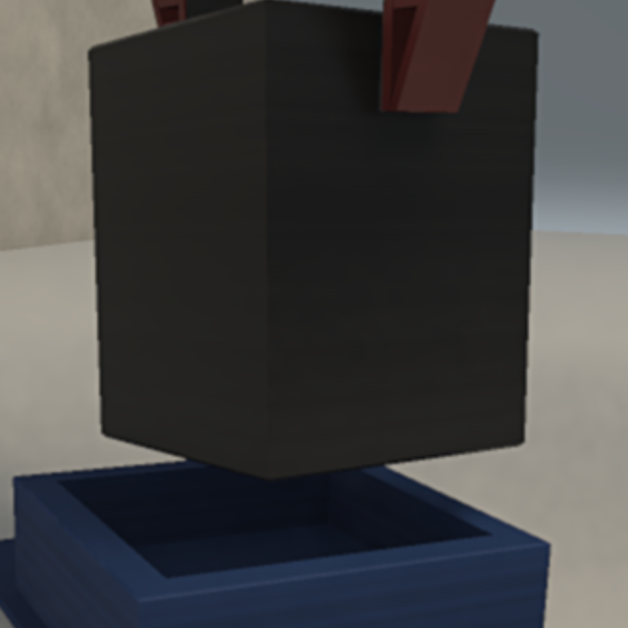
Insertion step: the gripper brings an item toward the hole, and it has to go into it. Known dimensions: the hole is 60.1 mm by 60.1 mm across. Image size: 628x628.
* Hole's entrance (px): x=261, y=506
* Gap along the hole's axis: 11.6 mm
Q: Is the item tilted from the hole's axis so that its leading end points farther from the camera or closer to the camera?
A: Closer
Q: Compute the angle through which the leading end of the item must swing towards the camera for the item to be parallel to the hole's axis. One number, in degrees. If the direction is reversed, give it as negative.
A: -4
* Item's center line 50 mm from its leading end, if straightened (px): x=315, y=158
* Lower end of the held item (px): x=306, y=441
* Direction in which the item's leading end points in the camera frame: [0.01, 0.98, 0.20]
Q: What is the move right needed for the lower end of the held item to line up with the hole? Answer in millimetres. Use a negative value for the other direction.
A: -7.8
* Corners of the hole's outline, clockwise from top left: x=56, y=480, x=329, y=454, x=494, y=535, x=166, y=578
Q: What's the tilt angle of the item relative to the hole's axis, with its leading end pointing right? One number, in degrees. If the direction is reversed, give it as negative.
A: 2
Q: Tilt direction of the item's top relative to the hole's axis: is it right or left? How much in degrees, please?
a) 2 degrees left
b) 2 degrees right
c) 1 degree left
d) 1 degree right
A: a
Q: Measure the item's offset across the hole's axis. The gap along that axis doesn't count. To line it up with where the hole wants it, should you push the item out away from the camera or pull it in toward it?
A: Pull in
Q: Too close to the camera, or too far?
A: Too far.
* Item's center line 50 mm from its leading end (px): x=305, y=159
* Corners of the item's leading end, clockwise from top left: x=106, y=437, x=332, y=412, x=518, y=446, x=269, y=482
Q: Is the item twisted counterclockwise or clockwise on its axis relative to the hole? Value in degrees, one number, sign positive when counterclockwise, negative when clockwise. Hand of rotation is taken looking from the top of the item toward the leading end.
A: 10
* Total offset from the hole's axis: 8.3 mm
